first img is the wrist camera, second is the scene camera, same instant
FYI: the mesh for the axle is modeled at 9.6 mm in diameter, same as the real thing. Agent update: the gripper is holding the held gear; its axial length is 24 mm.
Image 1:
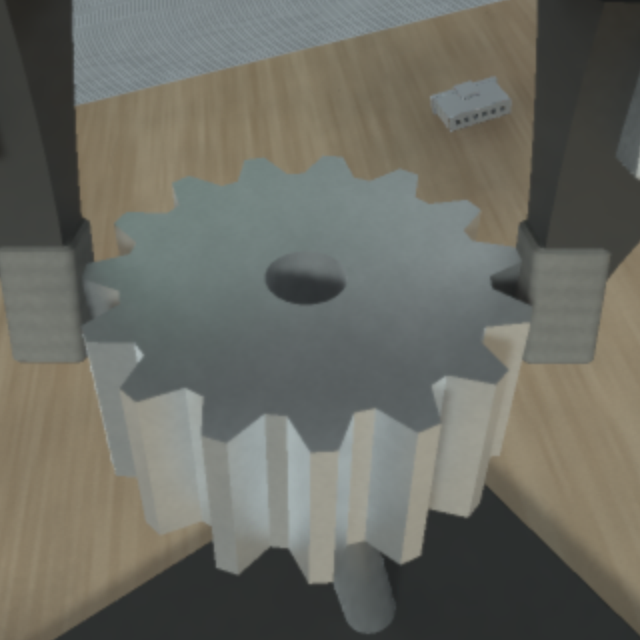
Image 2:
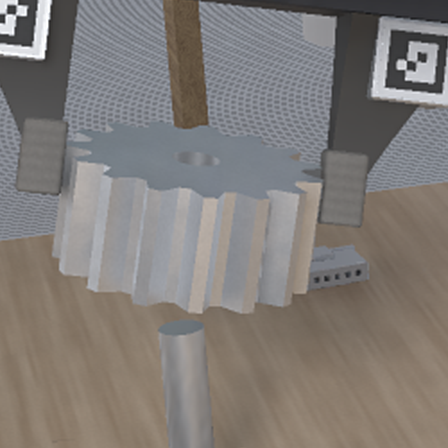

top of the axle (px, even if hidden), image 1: [319, 450]
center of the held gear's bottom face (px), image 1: [305, 410]
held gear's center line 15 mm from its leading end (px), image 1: [306, 331]
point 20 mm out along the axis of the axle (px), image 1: [289, 358]
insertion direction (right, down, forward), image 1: [0.20, 0.72, 0.66]
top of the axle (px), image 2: [181, 327]
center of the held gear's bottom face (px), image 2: [180, 269]
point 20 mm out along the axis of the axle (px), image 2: [172, 236]
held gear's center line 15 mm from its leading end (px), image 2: [190, 199]
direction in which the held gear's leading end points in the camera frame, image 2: [-0.15, 0.97, 0.21]
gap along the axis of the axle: 14.4 mm
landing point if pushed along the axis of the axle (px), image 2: [186, 334]
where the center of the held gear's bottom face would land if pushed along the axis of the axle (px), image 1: [326, 474]
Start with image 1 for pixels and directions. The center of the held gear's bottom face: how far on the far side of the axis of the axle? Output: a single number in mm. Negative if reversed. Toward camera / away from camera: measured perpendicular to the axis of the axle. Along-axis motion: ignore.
-4.9
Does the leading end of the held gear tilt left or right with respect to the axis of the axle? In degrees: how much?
12 degrees left
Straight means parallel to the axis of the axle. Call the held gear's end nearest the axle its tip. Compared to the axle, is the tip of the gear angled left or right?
Left.
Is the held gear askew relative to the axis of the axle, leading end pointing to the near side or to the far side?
far side
